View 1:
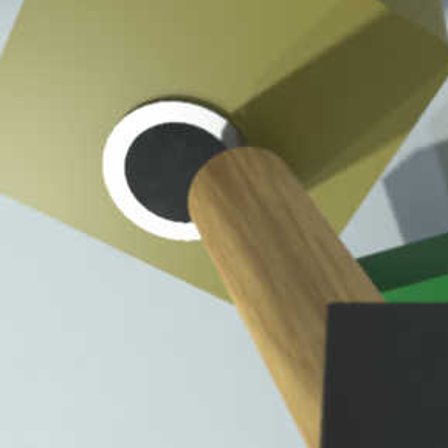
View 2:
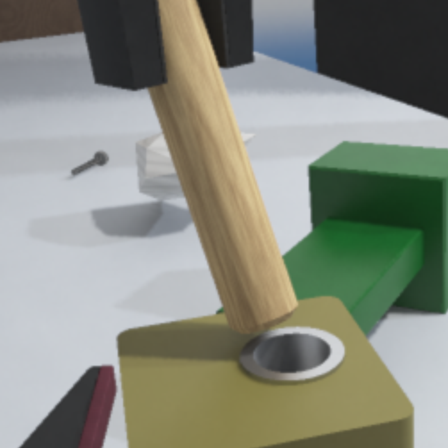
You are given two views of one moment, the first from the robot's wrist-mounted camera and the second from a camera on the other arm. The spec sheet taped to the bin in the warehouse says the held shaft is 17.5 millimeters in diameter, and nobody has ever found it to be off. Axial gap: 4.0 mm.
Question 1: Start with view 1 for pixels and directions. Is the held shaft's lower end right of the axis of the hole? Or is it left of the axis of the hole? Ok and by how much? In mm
right, 9.8 mm
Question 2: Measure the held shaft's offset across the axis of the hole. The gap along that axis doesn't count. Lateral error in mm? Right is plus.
9.8 mm
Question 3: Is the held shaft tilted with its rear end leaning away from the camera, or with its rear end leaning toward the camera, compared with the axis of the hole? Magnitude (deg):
toward, 7°
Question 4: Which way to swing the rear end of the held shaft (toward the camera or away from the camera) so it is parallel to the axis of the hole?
away
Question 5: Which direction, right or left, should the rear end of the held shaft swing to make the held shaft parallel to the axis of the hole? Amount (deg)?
left, 20°
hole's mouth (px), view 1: [180, 174]
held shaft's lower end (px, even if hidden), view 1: [239, 192]
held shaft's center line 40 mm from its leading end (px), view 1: [319, 324]
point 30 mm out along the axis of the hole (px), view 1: [150, 272]
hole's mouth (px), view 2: [292, 352]
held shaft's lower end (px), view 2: [266, 322]
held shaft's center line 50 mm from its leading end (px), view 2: [199, 126]
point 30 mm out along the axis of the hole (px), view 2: [283, 234]
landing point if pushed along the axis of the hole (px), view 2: [267, 337]
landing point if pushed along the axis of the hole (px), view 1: [241, 181]
